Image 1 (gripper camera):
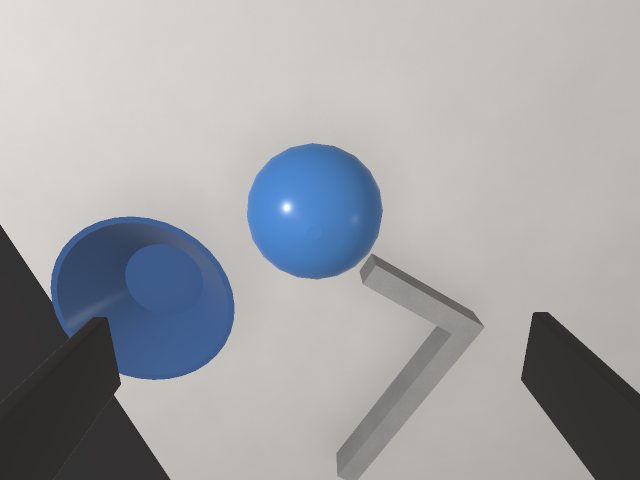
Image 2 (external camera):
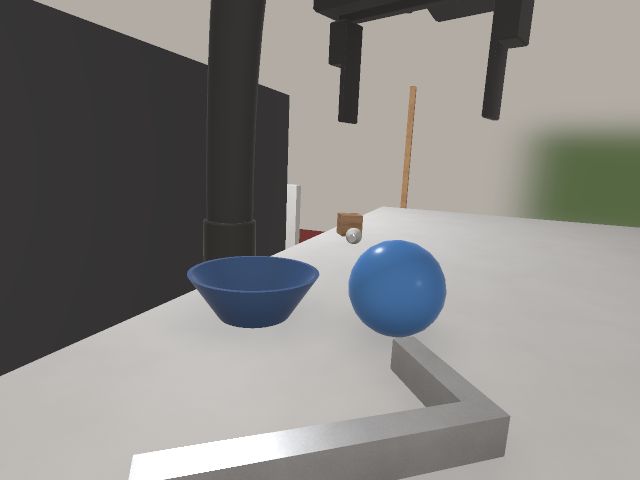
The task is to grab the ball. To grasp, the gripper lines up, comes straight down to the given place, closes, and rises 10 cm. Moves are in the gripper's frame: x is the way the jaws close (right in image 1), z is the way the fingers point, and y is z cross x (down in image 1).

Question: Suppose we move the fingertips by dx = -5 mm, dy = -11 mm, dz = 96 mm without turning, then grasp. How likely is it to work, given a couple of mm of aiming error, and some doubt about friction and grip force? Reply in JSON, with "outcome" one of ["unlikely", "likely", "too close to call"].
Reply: {"outcome": "unlikely"}

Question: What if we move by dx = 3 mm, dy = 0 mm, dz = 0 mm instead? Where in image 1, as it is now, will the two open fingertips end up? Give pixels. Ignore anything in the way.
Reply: (129, 349) and (537, 345)

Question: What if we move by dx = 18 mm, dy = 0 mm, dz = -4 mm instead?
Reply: (179, 359) and (604, 354)

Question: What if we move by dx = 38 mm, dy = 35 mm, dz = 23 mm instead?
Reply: (279, 397) and (588, 394)

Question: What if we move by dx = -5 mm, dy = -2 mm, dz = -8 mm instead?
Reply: (78, 362) and (523, 357)

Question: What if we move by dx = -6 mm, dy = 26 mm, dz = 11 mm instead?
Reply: (129, 403) and (473, 399)

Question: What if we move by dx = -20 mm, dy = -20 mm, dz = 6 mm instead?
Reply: (37, 271) and (448, 266)

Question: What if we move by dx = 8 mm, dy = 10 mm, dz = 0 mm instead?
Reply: (152, 383) and (547, 378)

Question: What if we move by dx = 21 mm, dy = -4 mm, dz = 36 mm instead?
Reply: (227, 277) and (536, 273)
